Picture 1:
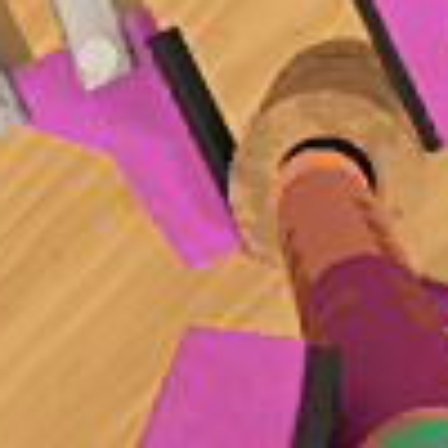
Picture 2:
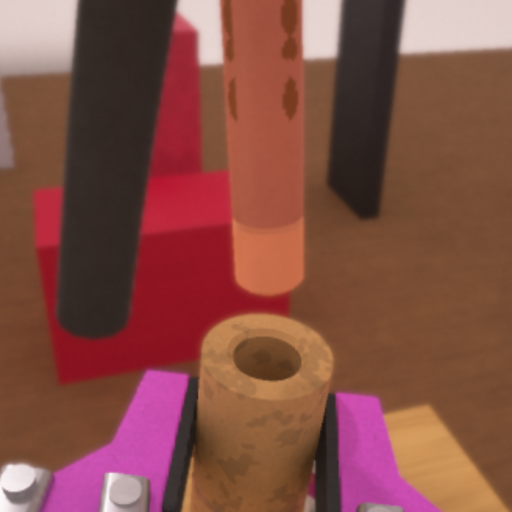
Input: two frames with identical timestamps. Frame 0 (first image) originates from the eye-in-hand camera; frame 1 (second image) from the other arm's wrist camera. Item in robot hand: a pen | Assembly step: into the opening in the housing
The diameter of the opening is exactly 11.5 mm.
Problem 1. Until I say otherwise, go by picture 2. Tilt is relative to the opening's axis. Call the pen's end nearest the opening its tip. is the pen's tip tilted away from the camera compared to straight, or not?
no
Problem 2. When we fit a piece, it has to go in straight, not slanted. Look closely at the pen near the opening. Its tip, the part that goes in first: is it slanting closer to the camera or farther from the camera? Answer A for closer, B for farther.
A
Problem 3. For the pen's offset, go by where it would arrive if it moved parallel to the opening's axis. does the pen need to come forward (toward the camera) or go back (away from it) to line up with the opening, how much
back, 2.1 mm
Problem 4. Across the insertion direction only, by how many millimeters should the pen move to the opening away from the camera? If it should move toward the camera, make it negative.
+2.1 mm
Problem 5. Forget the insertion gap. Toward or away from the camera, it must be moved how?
Away from the camera
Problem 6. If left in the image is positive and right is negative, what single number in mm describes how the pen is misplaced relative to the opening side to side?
+1.2 mm
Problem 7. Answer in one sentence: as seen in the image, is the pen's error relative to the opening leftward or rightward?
Its error is leftward.
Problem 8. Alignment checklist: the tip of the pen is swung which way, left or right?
right
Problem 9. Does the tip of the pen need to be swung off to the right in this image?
No.
